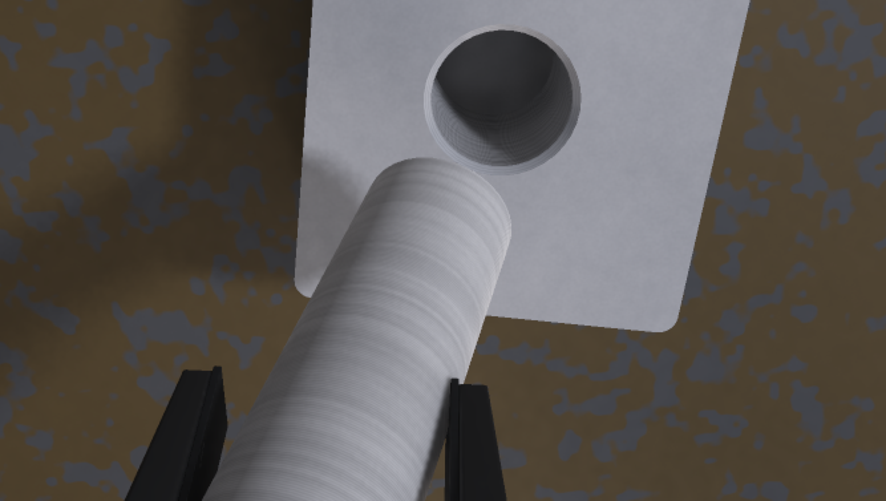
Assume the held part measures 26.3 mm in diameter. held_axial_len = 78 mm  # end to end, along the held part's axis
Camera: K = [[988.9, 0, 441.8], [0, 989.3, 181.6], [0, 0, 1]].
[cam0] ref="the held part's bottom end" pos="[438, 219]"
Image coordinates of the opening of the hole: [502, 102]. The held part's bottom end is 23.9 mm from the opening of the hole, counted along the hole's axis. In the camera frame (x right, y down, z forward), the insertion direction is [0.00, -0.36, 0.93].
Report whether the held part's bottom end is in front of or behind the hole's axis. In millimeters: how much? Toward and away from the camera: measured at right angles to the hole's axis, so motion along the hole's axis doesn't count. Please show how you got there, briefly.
Tip at [438, 219], hole at [502, 102]
Gap along the axis ≈ 23.9 mm
Pushed straight in, it lands at [438, 171]
Its miss has a component of 63.0 px away from the viewer
Scale that way ≈ 4.85 px/mm
Offset = 63.0 / 4.85 = 13.0 mm
So: 13.0 mm behind

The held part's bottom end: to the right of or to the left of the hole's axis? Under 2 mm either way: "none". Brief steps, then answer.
Tip at [438, 219], hole at [502, 102]
Gap along the axis ≈ 23.9 mm
Pushed straight in, it lands at [438, 171]
Its miss has a component of 69.6 px to the left
Scale that way ≈ 5.12 px/mm
Offset = 69.6 / 5.12 = 13.6 mm
So: Left

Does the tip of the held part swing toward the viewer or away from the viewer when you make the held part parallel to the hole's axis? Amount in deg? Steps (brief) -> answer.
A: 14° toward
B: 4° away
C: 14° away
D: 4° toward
Tip at [438, 219]
50 mm back along its center line: [342, 443]
If it were straight, that would be at [437, 374]
The difference has a component of 75.7 px away from the viewer
At about 6.44 px/mm, that's 75.7 / 6.44 = 11.8 mm
Its rear end leans asin(11.8 / 50) = 14° that way, so its tip points toward the viewer
So: C

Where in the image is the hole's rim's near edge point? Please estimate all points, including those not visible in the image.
[497, 32]

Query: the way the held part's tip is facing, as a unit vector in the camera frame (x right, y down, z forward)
[0.26, -0.58, 0.77]

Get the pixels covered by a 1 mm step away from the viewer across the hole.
5.0
